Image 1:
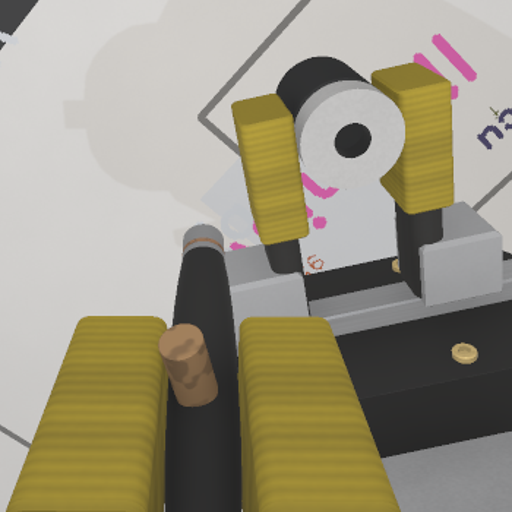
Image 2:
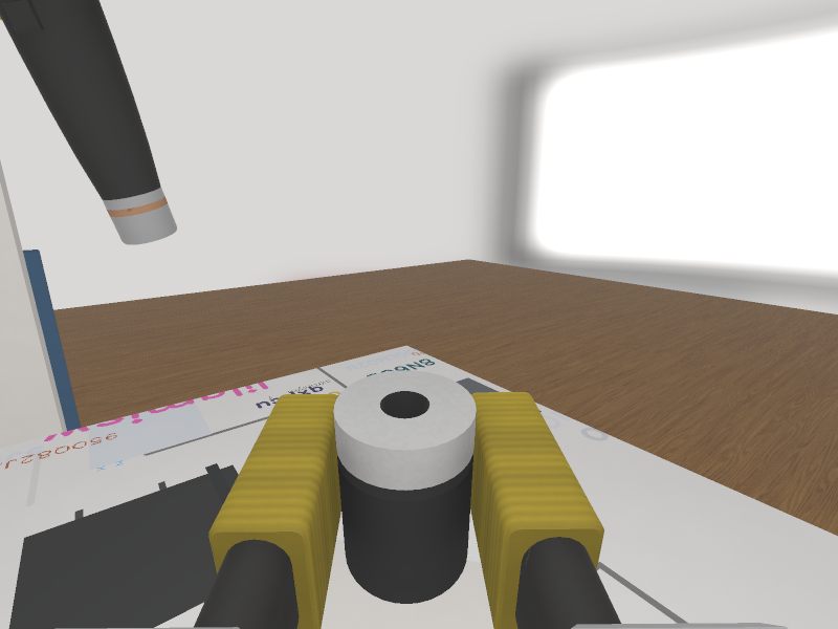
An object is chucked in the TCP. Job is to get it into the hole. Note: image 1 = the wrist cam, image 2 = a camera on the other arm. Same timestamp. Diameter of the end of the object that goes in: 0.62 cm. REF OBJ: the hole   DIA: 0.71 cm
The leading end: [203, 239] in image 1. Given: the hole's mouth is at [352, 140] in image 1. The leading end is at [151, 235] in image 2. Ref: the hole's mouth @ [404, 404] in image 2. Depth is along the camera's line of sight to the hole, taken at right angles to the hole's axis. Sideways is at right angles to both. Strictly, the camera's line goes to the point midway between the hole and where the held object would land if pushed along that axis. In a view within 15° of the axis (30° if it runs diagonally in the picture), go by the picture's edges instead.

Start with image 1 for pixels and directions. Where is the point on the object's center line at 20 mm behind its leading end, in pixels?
[203, 341]

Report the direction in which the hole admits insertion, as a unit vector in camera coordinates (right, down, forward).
[-0.06, -0.43, 0.90]

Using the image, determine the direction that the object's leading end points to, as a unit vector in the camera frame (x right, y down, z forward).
[0.01, -0.58, 0.81]

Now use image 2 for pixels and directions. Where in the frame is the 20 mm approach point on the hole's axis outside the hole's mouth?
[403, 267]

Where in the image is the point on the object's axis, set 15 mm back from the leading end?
[91, 98]

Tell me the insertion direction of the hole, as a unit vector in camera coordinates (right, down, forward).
[0.01, 0.93, 0.36]

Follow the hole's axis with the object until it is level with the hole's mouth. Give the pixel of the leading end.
[189, 406]

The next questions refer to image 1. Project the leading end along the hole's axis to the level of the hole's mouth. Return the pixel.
[193, 175]

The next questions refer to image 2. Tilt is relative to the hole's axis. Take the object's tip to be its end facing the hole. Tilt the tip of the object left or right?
Left

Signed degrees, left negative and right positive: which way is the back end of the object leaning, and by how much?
-9°

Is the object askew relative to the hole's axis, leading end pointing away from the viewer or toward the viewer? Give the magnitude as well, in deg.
7 deg away
